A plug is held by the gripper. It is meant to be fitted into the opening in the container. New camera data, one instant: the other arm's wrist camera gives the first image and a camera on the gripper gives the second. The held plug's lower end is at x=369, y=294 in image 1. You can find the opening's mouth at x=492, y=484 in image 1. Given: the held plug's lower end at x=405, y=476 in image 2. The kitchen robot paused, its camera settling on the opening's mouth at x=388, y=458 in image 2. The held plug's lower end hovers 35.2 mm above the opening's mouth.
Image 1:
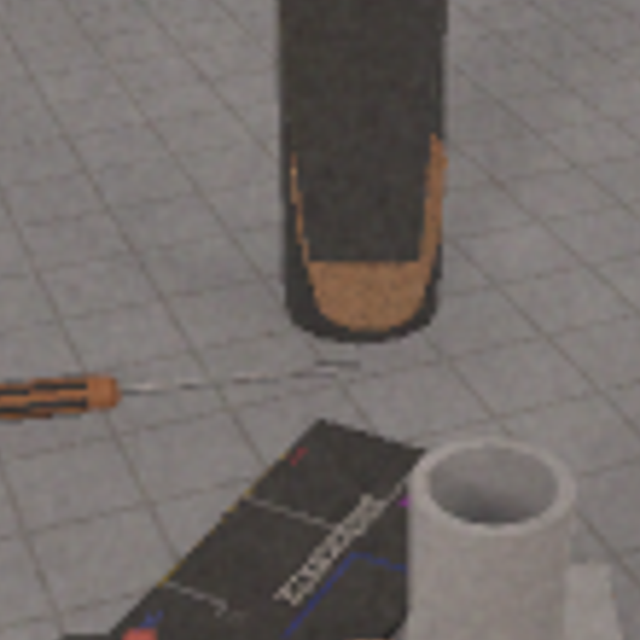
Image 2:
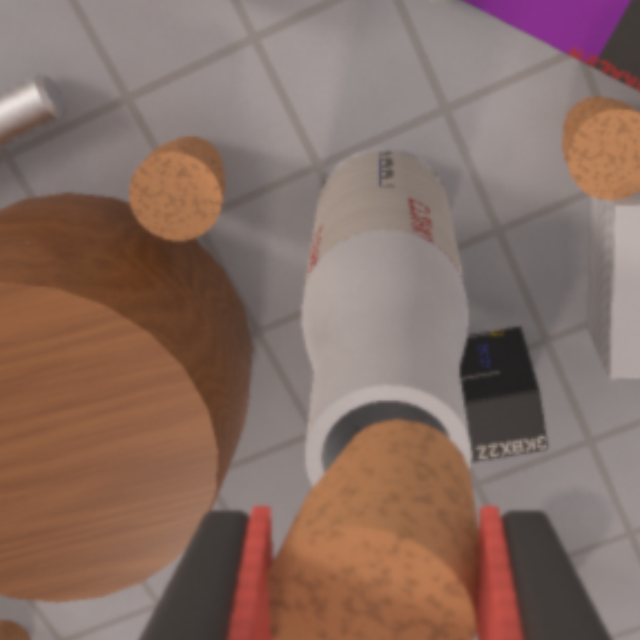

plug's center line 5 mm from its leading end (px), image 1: x=369, y=269
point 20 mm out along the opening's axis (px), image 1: x=496, y=383
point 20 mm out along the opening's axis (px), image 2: x=389, y=534
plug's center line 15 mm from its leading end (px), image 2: x=384, y=552
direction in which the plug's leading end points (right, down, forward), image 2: [0.18, -0.40, 0.90]
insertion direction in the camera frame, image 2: [0.00, -0.40, 0.92]
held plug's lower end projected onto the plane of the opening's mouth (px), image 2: x=399, y=348
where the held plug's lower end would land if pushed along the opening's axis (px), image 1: x=370, y=477
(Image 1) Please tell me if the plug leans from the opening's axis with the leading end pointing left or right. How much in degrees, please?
1° left
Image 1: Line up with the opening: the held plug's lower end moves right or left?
right
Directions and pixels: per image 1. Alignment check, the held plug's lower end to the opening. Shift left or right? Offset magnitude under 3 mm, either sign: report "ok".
right
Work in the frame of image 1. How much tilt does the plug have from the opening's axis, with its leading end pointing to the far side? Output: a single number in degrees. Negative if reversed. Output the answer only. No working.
11
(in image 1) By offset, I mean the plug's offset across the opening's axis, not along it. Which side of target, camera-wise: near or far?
Far.
